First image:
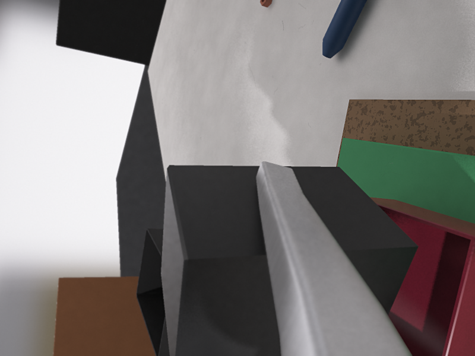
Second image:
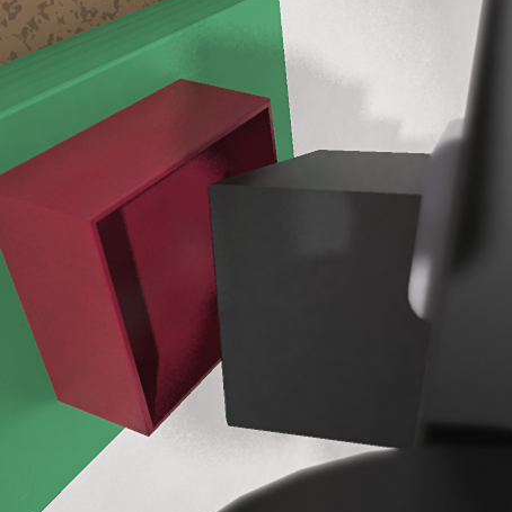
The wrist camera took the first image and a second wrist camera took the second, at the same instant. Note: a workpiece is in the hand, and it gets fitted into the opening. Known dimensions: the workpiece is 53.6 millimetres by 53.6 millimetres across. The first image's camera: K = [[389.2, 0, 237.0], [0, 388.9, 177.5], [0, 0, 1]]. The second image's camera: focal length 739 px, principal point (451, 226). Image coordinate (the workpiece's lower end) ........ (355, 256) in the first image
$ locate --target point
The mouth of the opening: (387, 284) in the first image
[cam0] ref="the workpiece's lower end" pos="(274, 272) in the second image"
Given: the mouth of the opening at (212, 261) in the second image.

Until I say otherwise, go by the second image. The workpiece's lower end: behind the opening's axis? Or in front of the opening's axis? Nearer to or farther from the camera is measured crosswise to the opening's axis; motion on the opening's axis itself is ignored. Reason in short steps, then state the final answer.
The second image: leading end at (274, 272), opening at (212, 261)
The first image: leading end at (355, 256), opening at (387, 284)
Let g be the gap along the axis, d the offset away from the second image's camera, and s the offset downward in the second image
s ≈ -1.7 mm
In the second image it looks 14.6 mm out along the axis: 0.83 g + 0.55 d = 14.6
In the first image it looks -11.1 mm across the axis (down is positive): -0.94 d - 0.35 s = -11.1
Solving: g = 9.3 mm, d = 12.4 mm
Answer: behind
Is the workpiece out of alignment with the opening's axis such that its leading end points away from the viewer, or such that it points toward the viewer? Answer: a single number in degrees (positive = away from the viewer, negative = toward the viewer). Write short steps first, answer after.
If it were straight, the workpiece would be seen about 61° from end-on
It's seen about 63° from end-on
Its back end leans 63 - 61 = 2° away from the viewer, so its leading end points toward the viewer
Answer: -2
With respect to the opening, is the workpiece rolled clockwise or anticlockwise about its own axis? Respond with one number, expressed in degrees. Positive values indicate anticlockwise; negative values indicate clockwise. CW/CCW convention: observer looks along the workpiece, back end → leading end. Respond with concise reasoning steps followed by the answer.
Across its leading end, its midline runs from (268, 168) to (280, 370)
Matched to the opening, that would run from (251, 180) to (295, 352)
So it's rolled about 19° clockwise
Answer: -19
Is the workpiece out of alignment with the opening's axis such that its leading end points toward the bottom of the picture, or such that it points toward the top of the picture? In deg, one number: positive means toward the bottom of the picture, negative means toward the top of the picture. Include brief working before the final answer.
Leading end at (274, 272)
30 mm back along its center line: (391, 282)
If it were straight, that would be at (385, 306)
The difference has a component of 24.7 px toward the top of the picture
At about 4.31 px/mm, that's 24.7 / 4.31 = 5.7 mm
Its back end leans asin(5.7 / 30) = 11° that way, so its leading end points toward the bottom of the picture
Answer: 11
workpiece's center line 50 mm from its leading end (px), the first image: (234, 264)
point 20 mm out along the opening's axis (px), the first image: (347, 285)
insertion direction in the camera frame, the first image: [0.90, 0.09, 0.43]
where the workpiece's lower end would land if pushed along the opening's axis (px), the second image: (242, 263)
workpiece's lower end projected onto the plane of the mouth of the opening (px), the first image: (372, 257)
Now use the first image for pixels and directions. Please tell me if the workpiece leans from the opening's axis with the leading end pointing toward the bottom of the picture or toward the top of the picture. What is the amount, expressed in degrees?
up, 3°
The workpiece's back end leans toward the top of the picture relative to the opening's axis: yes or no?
no
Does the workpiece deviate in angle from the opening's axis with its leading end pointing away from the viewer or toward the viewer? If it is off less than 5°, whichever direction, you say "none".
toward
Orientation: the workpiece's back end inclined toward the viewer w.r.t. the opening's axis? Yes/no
no
